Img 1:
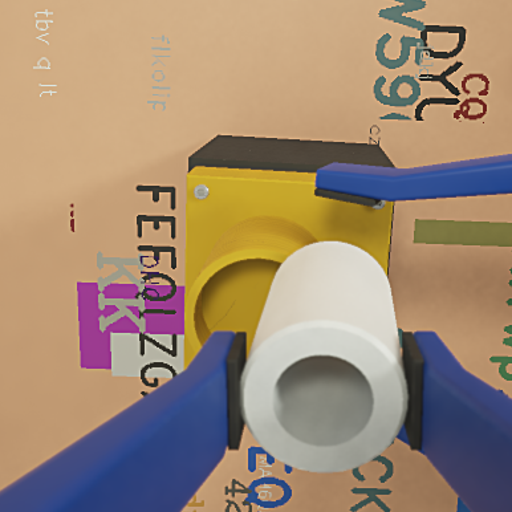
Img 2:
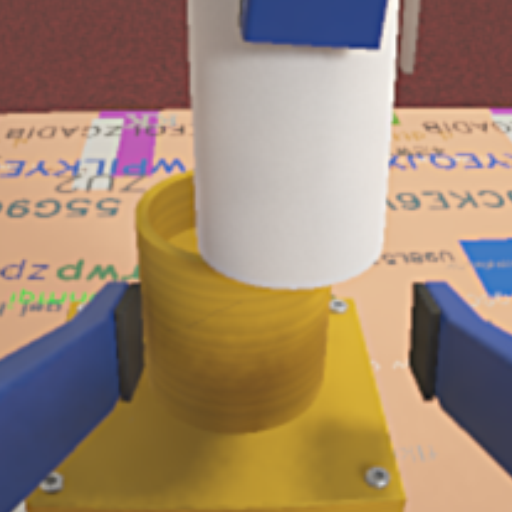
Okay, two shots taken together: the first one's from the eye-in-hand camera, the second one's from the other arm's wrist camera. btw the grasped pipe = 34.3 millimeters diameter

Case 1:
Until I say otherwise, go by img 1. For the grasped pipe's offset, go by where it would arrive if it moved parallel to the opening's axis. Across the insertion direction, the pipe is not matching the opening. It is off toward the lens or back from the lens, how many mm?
Toward the lens, 10.1 mm.

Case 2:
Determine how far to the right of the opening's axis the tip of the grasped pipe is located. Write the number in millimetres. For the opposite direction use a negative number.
20.4

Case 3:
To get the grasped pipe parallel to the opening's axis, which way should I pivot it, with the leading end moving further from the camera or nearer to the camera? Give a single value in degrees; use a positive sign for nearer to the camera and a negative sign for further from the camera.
-1

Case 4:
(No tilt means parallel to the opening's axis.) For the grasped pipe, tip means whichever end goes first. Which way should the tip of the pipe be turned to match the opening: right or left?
Left

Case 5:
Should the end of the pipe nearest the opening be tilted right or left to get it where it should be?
left
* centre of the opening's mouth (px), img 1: (257, 319)
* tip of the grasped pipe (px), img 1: (330, 299)
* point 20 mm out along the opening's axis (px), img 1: (251, 346)
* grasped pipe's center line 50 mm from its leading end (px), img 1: (324, 380)
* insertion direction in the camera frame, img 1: [0.00, -0.24, 0.97]
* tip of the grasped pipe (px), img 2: (290, 238)
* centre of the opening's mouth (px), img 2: (235, 209)
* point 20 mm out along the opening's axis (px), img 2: (236, 122)
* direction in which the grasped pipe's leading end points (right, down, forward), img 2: [0.00, 0.91, 0.41]
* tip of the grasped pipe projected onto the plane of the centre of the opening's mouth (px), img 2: (288, 263)
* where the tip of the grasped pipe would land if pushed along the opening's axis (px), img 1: (330, 293)
